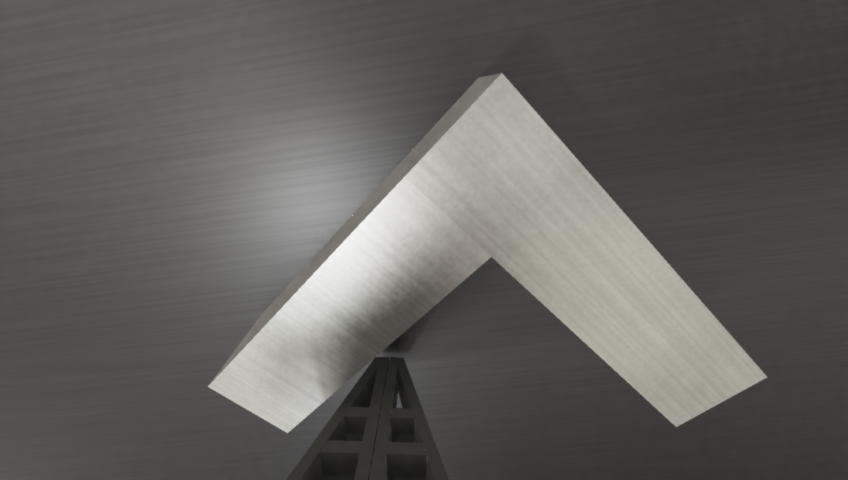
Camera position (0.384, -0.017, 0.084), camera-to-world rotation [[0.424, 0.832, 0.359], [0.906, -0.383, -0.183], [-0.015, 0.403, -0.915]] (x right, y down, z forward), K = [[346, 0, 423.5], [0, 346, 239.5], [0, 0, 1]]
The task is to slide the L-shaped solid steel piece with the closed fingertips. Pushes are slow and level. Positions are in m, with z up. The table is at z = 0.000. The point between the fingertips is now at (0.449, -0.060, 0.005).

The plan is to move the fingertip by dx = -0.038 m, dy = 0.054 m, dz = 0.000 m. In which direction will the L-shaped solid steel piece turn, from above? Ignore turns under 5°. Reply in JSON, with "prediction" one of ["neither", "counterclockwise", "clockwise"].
{"prediction": "neither"}
